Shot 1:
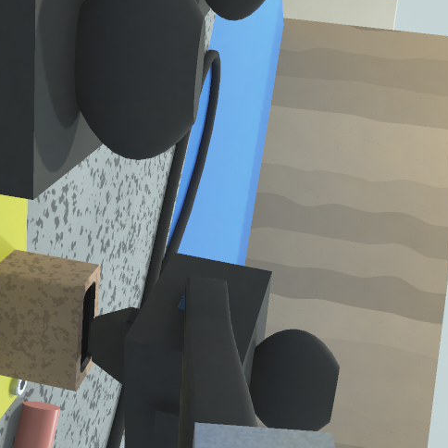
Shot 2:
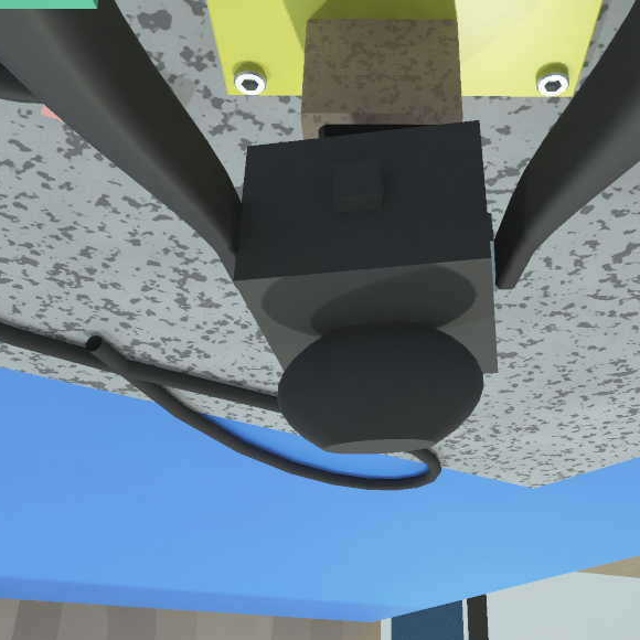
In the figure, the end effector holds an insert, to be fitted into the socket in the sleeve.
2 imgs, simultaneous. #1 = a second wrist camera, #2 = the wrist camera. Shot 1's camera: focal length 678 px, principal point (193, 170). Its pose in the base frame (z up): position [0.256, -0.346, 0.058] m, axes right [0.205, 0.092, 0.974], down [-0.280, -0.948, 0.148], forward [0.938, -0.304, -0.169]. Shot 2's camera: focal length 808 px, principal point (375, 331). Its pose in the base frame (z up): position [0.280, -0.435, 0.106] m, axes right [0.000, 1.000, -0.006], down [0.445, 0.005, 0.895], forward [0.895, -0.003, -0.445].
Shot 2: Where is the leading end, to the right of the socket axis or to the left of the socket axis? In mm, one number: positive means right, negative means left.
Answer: -1

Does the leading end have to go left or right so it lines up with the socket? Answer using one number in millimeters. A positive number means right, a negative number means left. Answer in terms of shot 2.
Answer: 1

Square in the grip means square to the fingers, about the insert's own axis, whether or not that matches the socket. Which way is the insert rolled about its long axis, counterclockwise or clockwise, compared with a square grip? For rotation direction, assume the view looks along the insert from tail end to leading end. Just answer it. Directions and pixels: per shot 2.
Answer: counterclockwise

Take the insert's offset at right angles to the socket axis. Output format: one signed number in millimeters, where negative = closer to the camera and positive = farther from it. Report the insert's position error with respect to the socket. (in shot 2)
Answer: -3

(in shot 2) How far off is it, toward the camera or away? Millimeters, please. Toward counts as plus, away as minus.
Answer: +3 mm

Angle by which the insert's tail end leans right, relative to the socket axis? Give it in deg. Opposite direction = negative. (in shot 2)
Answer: 0

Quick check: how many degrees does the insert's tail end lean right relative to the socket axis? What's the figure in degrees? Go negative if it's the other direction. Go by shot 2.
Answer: 0

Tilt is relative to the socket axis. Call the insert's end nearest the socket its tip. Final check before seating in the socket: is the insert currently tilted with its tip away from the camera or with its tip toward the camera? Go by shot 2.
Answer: It is tilted with its tip 3° away from the camera.

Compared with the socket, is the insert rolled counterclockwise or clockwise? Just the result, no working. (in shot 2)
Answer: counterclockwise

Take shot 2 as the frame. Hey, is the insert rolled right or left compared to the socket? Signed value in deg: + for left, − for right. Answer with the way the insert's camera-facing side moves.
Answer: 9

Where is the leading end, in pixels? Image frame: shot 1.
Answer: (93, 338)

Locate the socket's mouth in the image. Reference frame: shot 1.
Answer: (88, 327)

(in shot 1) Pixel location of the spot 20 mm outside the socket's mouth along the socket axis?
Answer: (167, 343)

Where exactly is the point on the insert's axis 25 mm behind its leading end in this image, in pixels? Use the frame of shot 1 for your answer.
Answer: (195, 362)

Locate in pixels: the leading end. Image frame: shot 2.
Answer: (378, 139)

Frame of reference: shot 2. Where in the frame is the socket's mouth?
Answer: (381, 140)

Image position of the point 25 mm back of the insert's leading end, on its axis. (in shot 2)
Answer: (378, 258)

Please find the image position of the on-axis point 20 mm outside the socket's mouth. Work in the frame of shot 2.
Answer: (381, 234)

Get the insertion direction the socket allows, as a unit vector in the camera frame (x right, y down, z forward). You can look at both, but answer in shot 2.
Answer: [0.01, -0.90, 0.45]

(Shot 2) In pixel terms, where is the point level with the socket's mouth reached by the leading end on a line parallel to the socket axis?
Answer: (378, 127)

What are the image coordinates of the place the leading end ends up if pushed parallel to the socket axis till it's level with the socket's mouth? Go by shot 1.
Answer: (82, 336)

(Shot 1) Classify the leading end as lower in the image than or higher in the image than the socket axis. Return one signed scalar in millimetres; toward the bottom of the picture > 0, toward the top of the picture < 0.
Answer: 2

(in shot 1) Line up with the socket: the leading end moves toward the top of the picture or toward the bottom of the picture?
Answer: up
